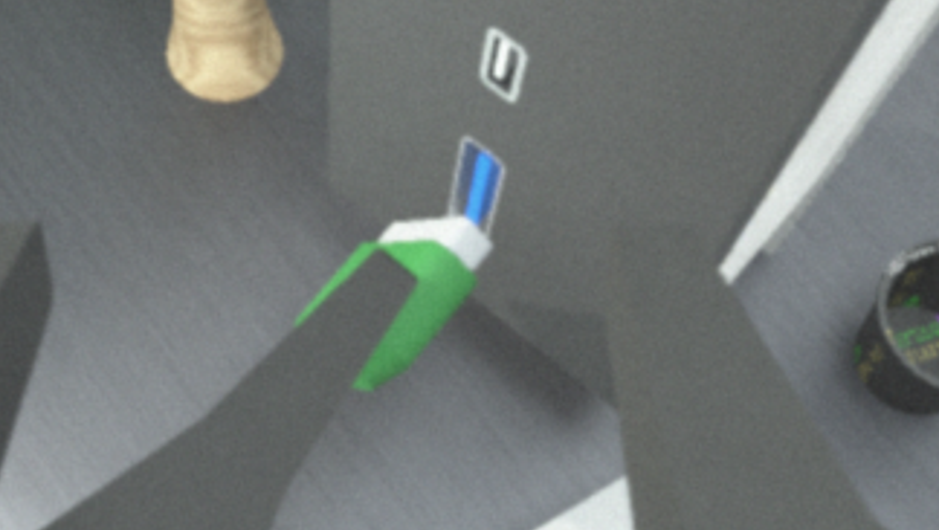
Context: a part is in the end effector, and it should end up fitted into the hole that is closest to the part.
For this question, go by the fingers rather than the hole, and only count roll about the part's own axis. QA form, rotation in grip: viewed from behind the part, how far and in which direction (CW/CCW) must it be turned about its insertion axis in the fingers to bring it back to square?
18° CCW
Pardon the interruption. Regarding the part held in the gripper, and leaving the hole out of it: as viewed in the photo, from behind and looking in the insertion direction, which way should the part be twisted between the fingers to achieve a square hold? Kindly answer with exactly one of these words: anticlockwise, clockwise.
anticlockwise
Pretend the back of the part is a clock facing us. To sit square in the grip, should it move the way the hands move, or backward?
It should move backward, 18°.
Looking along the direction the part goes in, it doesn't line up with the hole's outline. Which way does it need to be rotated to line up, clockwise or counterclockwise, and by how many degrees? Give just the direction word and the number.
counterclockwise 31
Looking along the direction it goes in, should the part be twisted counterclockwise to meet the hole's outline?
Yes.
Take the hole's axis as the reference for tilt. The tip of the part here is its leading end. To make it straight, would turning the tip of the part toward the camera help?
No
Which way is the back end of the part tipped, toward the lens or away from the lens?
Away from the lens
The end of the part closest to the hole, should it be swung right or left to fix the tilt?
It should be swung right.
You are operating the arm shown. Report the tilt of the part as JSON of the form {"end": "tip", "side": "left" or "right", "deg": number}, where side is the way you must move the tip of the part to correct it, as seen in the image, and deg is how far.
{"end": "tip", "side": "right", "deg": 3}
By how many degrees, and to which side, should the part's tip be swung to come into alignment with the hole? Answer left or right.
3 degrees, right
